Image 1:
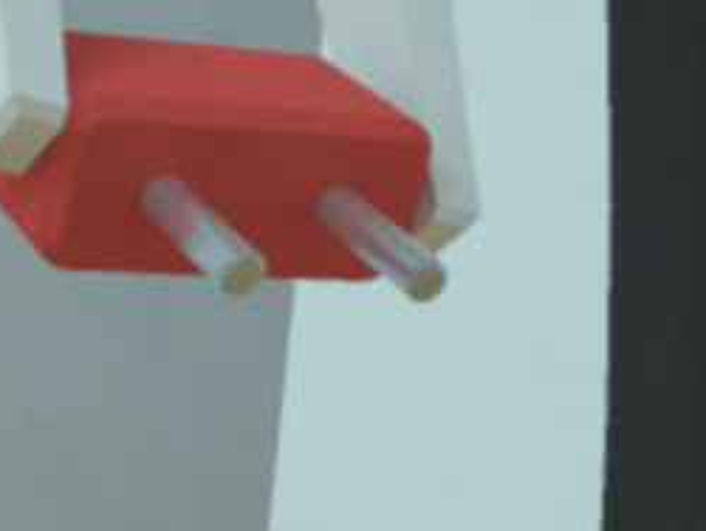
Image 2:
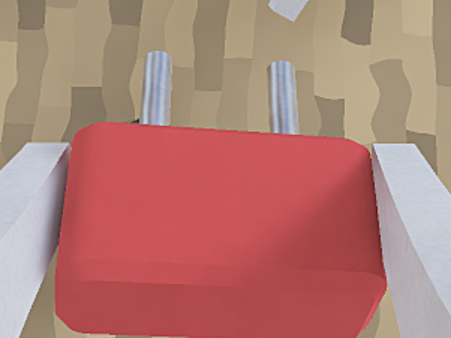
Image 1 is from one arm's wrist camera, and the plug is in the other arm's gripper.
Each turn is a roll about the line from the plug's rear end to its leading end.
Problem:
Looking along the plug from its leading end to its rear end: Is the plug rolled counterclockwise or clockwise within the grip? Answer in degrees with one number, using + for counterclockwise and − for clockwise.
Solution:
8.9
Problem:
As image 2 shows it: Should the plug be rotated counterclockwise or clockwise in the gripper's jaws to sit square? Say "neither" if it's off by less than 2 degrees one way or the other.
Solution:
counterclockwise
